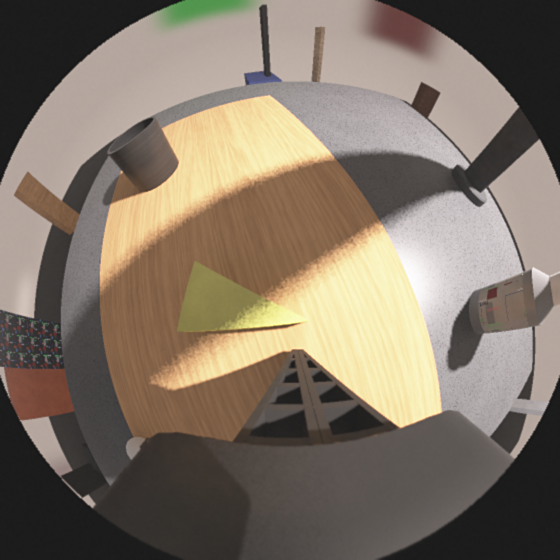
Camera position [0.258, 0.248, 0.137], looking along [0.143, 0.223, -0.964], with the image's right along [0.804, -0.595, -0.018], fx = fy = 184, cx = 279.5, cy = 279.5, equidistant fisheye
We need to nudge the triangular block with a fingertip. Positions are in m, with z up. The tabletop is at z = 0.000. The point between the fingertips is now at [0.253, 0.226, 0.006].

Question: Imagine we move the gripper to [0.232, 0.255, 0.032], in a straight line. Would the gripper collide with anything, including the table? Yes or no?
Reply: No

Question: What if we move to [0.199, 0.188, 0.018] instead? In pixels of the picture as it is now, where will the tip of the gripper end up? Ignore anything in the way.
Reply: [266, 441]

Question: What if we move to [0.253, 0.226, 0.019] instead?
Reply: [298, 361]
